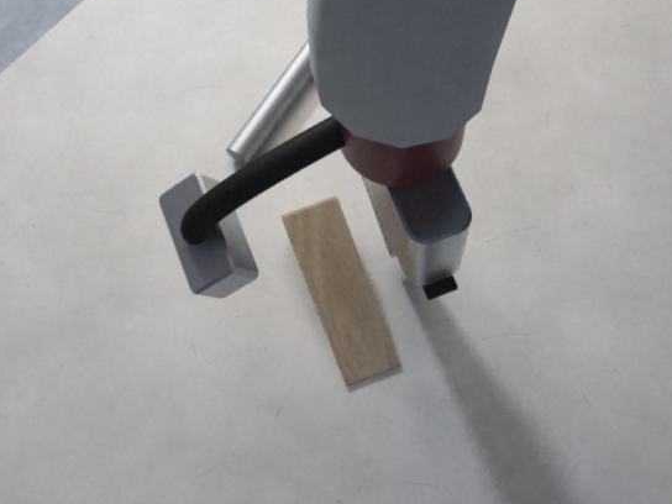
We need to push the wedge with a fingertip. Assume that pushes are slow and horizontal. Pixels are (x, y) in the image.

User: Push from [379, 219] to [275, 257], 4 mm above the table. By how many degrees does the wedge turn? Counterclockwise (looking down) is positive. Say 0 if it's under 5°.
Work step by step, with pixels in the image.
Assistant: In the image, it goes mostly left.
The center of mass is at [333, 273]. Projected to the push's height, it's at [334, 277].
The push's line passes above the center of mass.
Pushing left, above the center of mass, turns it counterclockwise.
Answer: 53
